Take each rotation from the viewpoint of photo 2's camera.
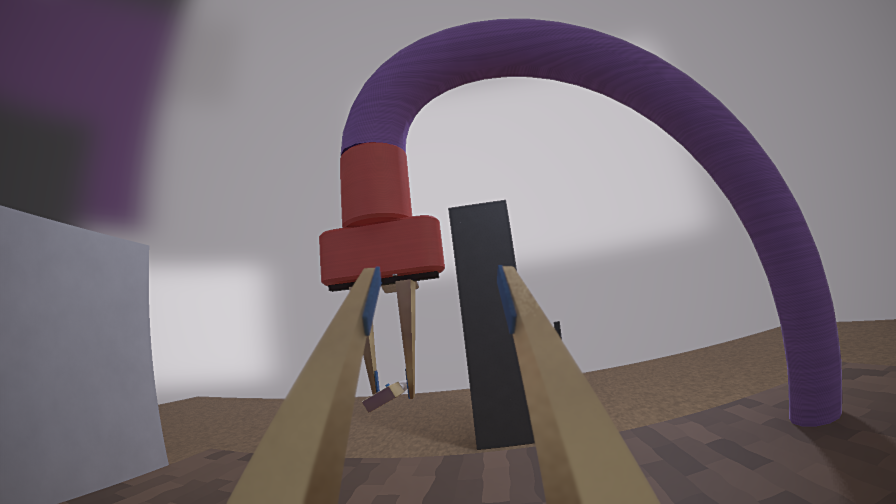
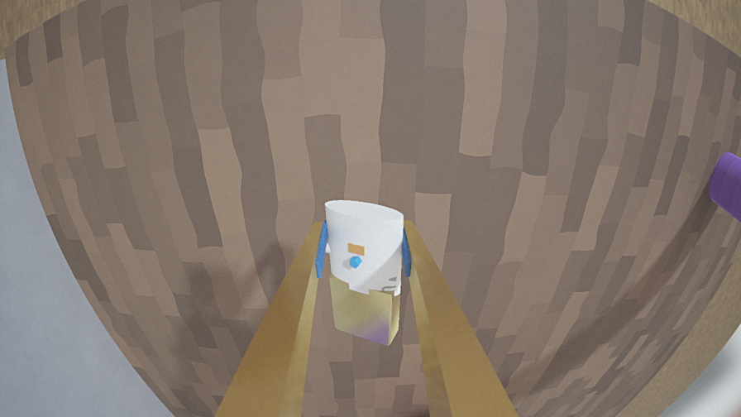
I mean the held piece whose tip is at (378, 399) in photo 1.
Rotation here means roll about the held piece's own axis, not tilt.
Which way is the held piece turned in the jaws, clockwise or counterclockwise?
clockwise
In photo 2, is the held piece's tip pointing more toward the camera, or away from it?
away
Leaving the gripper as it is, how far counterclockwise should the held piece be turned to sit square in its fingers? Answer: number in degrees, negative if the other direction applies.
26
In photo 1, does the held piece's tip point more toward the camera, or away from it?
toward
